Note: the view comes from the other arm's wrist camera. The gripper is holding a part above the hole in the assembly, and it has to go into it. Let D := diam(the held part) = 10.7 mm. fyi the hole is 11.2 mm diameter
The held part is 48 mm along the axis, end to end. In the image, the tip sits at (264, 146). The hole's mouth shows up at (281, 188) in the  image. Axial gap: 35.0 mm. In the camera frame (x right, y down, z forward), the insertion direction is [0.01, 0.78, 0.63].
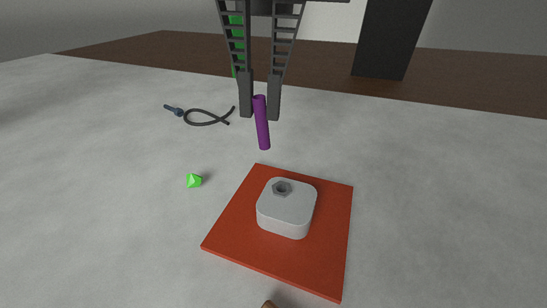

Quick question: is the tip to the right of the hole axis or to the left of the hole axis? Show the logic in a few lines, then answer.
Tip at (264, 146), hole at (281, 188)
Gap along the axis ≈ 35.0 mm
Pushed straight in, it lands at (265, 175)
Its miss has a component of 16.7 px left
Scale that way ≈ 1.02 px/mm
Offset = 16.7 / 1.02 = 16.4 mm
So: left

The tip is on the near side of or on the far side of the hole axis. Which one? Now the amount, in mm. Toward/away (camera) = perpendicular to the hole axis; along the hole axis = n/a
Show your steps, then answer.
Tip at (264, 146), hole at (281, 188)
Gap along the axis ≈ 35.0 mm
Pushed straight in, it lands at (265, 175)
Its miss has a component of 12.6 px to the far side
Scale that way ≈ 0.72 px/mm
Offset = 12.6 / 0.72 = 17.5 mm
So: 17.5 mm to the far side

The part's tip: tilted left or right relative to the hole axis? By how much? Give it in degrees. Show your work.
Tip at (264, 146)
30 mm back along its center line: (261, 117)
If it were straight, that would be at (264, 116)
The difference has a component of 3.2 px left
At about 1.22 px/mm, that's 3.2 / 1.22 = 2.6 mm
Its tail end leans asin(2.6 / 30) = 5° that way, so its tip points right
So: 5° right

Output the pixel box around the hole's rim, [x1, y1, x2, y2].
[276, 183, 287, 192]

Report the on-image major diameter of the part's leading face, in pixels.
12

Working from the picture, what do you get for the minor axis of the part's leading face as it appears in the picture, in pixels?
7

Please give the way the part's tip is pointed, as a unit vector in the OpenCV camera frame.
[0.09, 0.76, 0.64]

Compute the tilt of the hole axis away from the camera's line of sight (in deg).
44

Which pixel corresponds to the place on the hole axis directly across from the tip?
(283, 159)

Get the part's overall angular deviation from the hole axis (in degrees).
5
